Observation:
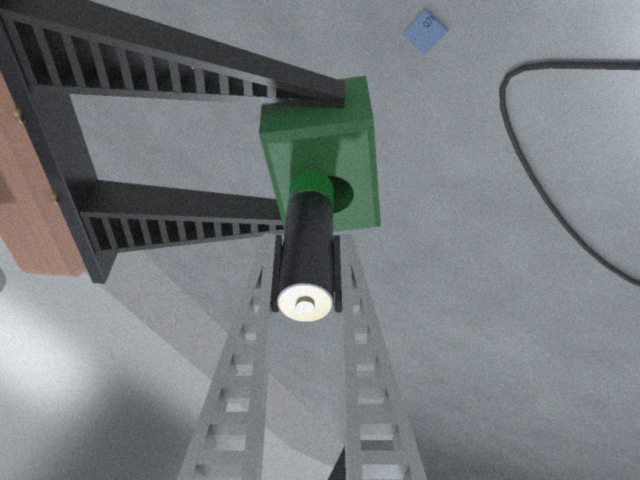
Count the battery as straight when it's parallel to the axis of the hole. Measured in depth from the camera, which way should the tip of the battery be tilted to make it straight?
Toward the camera
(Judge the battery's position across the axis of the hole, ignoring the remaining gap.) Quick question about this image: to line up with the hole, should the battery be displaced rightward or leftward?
It should be displaced rightward.
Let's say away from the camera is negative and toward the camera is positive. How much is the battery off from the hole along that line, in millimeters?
+4 mm
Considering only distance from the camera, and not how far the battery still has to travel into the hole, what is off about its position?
It is too close to the camera
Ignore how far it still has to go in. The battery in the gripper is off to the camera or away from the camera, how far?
To the camera, 4 mm.
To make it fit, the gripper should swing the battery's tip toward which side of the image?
Left
